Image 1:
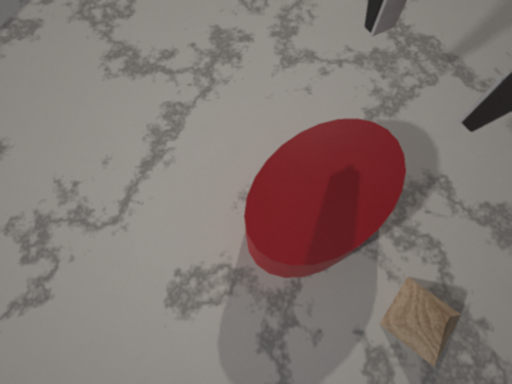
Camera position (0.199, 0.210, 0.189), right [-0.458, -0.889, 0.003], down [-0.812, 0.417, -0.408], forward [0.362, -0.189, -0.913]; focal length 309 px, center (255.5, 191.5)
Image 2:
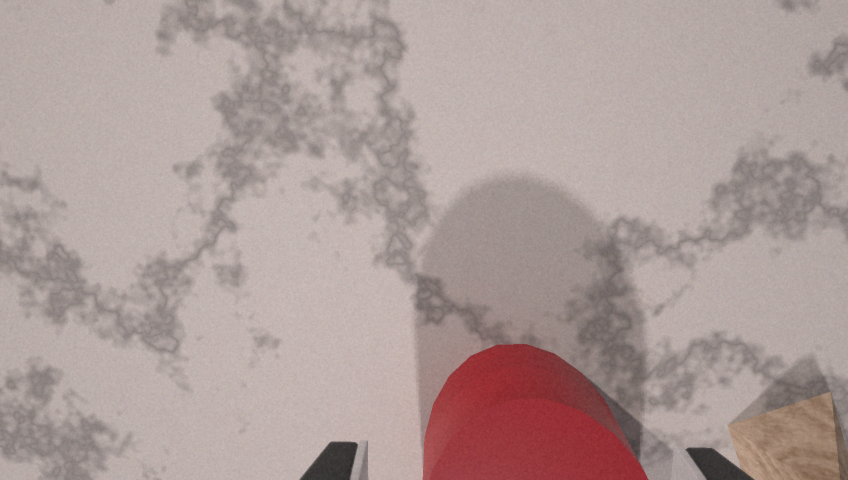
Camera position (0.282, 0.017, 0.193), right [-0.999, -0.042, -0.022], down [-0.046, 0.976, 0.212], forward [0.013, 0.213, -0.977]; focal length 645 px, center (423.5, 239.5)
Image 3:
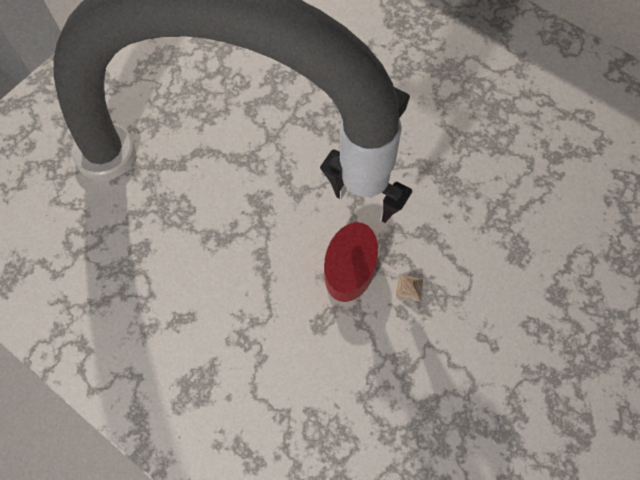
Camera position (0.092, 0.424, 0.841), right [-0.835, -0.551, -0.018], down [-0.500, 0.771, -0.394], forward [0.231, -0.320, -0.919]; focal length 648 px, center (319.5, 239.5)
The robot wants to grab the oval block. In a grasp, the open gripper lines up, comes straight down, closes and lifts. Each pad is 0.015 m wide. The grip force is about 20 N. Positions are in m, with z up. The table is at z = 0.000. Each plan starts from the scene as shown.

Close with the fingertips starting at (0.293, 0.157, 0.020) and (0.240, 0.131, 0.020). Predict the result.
A finger hits the oval block on the way in.

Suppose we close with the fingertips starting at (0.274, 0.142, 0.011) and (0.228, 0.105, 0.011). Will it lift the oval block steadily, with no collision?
No
